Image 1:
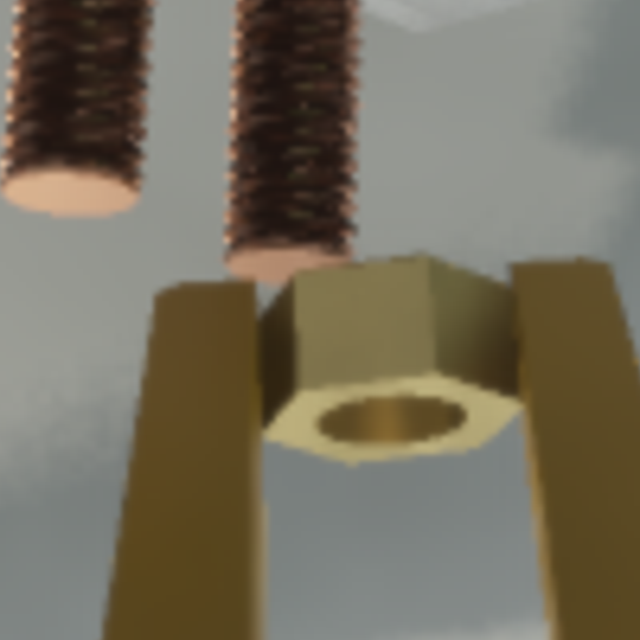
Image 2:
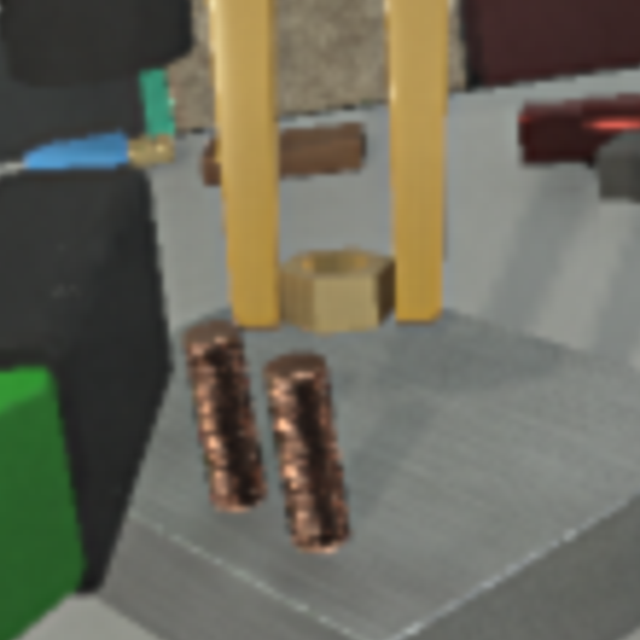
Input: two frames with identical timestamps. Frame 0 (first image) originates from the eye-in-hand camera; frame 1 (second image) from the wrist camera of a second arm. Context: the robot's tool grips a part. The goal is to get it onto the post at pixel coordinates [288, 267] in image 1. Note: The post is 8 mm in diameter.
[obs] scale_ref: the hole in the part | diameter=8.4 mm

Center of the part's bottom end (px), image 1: (383, 300)
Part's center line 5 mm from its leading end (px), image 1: (389, 388)
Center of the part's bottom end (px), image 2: (338, 316)
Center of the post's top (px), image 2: (294, 364)
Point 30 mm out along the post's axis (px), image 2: (259, 127)
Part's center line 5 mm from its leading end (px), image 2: (336, 277)
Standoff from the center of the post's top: 3 mm
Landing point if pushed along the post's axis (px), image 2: (341, 341)
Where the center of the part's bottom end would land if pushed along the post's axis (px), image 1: (385, 242)

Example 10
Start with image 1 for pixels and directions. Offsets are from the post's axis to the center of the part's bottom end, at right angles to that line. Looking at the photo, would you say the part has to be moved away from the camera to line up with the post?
Yes

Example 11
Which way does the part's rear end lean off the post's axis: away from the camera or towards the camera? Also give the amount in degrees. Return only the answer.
5 degrees towards

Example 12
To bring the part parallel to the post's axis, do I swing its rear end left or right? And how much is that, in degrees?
5 degrees left

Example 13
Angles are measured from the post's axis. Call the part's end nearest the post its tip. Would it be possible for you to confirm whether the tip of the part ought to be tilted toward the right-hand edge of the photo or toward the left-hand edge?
It ought to be tilted toward the right-hand edge.
